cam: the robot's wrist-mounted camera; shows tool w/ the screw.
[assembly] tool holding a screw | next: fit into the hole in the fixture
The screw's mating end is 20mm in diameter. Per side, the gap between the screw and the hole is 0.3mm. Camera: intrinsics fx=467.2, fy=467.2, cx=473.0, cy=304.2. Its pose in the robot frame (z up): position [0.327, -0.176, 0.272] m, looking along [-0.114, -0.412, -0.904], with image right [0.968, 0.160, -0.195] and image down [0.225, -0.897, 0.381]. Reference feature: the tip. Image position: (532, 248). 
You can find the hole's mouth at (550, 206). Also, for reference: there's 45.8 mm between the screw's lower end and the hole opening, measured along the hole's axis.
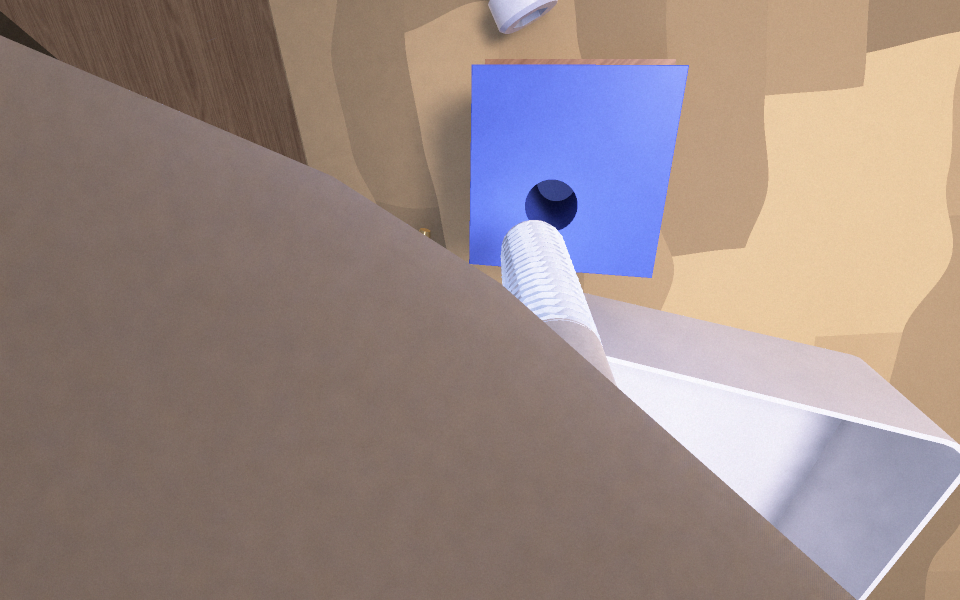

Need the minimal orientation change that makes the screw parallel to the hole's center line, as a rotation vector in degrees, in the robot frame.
[-5, -11, 0]
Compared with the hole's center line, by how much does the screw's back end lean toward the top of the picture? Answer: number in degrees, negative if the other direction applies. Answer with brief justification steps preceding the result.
Tip at (532, 248)
30 mm back along its center line: (541, 294)
If it were straight, that would be at (522, 281)
The difference has a component of 12.7 px toward the bottom of the picture
At about 3.68 px/mm, that's 12.7 / 3.68 = 3.5 mm
Its back end leans asin(3.5 / 30) = 7° that way, so its tip points toward the top of the picture
Answer: -7
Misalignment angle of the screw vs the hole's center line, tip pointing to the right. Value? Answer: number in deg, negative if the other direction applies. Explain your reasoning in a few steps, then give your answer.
Tip at (532, 248)
30 mm back along its center line: (541, 294)
If it were straight, that would be at (522, 281)
The difference has a component of 19.7 px to the right
At about 3.95 px/mm, that's 19.7 / 3.95 = 5.0 mm
Its back end leans asin(5.0 / 30) = 10° that way, so its tip points to the left
Answer: -10
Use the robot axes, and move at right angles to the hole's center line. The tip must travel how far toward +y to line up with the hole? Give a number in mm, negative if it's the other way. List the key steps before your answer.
Move to the right ≈ 3.5 mm, along [0.99, 0.16, 0.00]
Move toward the bottom of the picture ≈ -4.7 mm, along [0.16, -0.99, 0.00]
y: 3.5 × 0.16 + -4.7 × -0.99 = 5.2 mm
Answer: 5.2
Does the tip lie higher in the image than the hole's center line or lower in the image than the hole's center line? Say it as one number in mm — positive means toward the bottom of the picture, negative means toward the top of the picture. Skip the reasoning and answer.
4.7
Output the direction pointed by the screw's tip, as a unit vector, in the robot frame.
[-0.18, 0.09, -0.98]
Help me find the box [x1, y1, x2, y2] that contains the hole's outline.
[524, 179, 577, 231]
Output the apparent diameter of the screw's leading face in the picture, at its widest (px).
59 px
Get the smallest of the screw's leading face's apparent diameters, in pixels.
53 px
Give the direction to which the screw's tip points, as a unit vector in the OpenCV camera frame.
[0.03, -0.49, 0.87]
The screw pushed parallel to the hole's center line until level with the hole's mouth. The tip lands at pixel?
(541, 217)
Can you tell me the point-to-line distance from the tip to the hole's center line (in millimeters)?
5.9 mm
